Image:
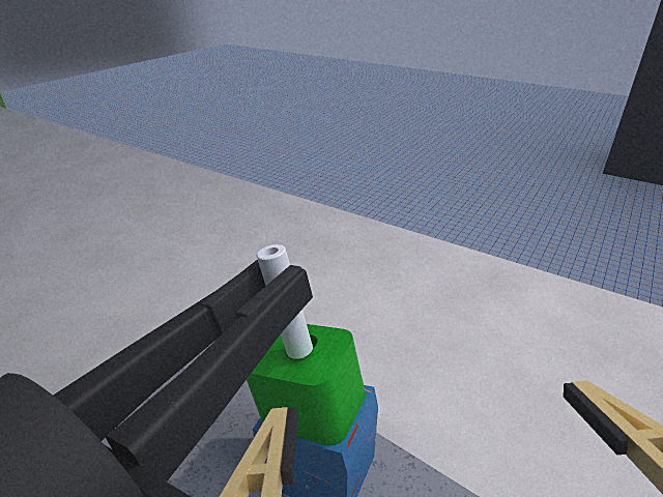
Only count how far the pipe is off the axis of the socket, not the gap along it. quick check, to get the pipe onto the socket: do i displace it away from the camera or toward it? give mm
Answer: away from the camera, 6 mm
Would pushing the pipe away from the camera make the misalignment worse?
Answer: No
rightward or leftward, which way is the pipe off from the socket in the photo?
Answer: leftward
